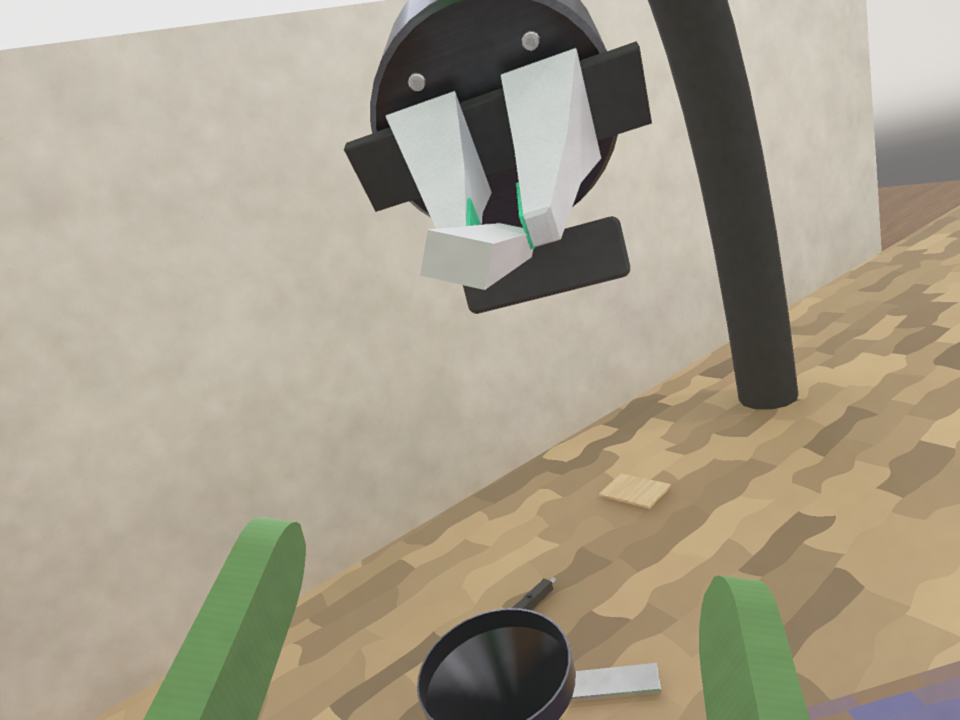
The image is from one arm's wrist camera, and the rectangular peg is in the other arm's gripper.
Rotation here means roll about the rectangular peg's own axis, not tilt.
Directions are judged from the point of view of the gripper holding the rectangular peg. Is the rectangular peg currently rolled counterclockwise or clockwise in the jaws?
Counterclockwise

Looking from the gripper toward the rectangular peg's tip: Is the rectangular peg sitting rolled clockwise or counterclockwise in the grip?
Counterclockwise
